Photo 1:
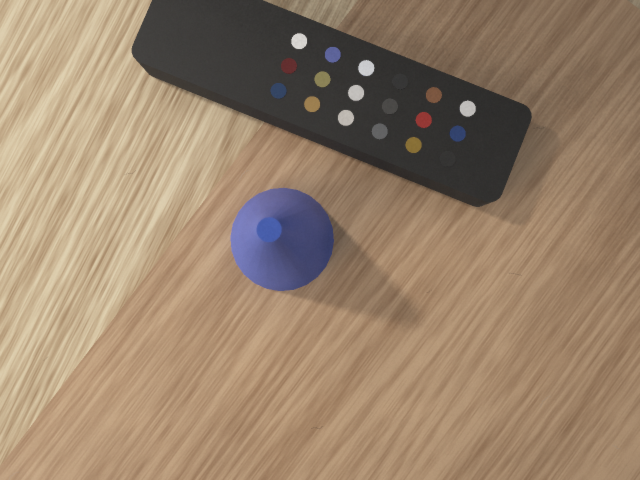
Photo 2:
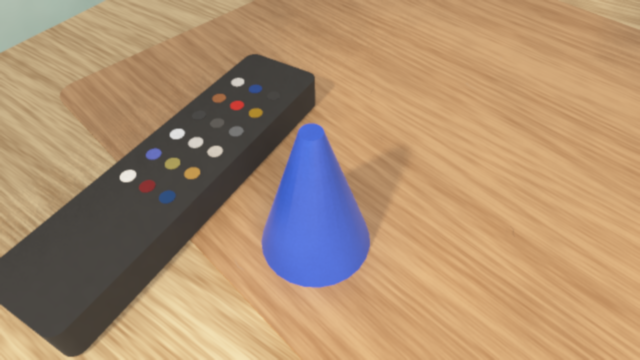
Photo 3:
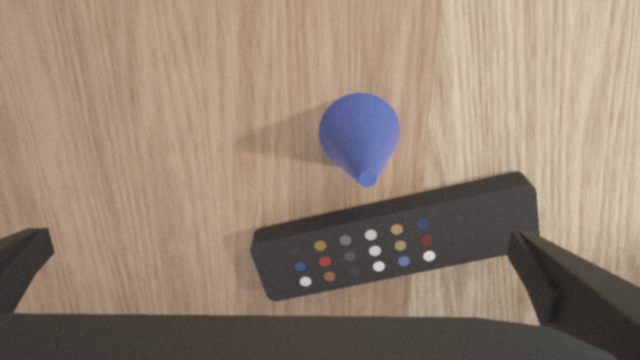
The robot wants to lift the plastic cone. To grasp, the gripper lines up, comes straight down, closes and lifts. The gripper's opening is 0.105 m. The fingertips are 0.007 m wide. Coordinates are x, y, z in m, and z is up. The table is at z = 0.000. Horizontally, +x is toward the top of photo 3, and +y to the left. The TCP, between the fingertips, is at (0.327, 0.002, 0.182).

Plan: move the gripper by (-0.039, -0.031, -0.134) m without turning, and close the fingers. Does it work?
Yes

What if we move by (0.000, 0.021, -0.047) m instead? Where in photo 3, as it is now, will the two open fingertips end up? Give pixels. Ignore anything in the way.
(60, 158) and (393, 160)

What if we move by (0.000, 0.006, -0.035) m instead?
(91, 174) and (450, 176)
